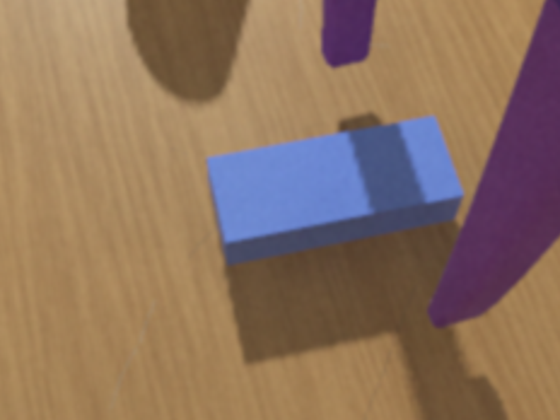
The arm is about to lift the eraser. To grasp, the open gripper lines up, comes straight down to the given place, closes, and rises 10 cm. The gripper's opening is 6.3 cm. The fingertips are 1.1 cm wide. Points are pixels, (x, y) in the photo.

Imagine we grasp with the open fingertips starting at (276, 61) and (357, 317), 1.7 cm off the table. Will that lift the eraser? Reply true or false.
false
